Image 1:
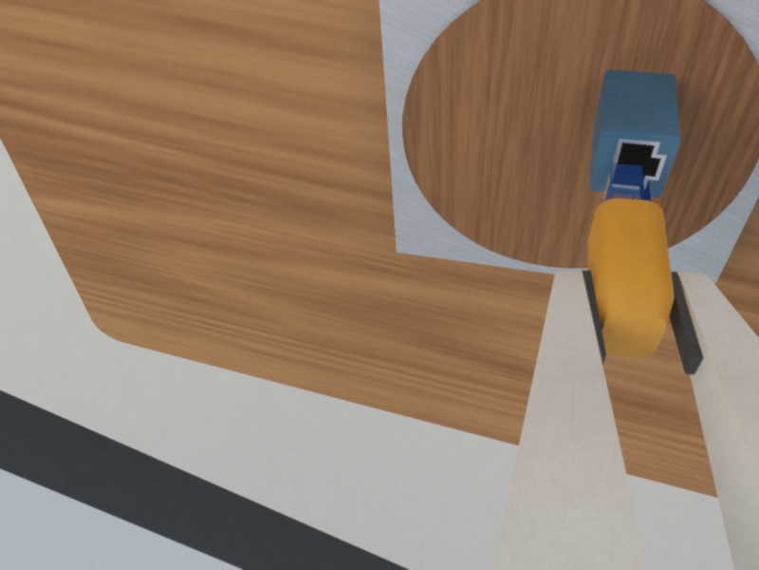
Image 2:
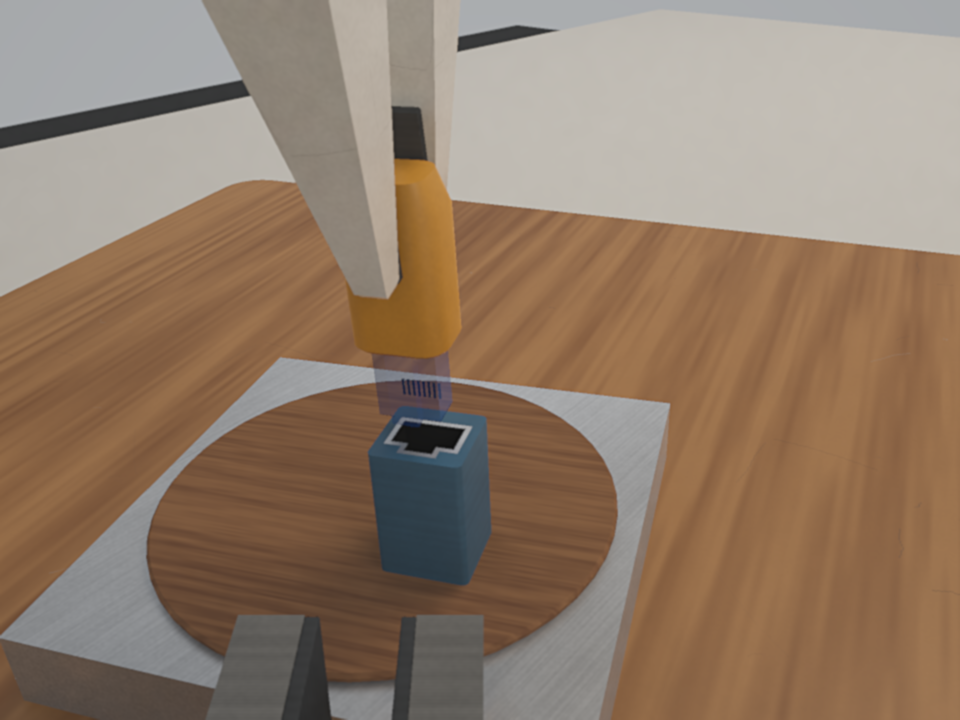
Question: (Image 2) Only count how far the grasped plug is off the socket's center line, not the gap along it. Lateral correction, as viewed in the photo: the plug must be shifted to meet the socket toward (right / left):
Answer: Right
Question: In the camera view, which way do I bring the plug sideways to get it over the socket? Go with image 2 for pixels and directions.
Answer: To the right
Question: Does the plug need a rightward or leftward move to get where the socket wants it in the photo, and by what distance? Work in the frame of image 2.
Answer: Rightward, 1.8 mm
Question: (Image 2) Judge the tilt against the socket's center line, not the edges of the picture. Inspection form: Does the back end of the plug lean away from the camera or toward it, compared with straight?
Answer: The back end leans 3° toward the camera.
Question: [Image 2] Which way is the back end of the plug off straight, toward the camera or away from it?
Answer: Toward the camera, by 3°.
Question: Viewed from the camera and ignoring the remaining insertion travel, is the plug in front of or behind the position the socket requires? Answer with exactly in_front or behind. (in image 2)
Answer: behind
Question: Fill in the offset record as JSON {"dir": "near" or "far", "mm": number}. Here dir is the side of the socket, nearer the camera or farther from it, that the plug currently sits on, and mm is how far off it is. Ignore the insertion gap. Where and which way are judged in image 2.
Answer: {"dir": "far", "mm": 2.8}
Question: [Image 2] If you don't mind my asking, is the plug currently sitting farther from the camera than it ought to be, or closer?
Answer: farther
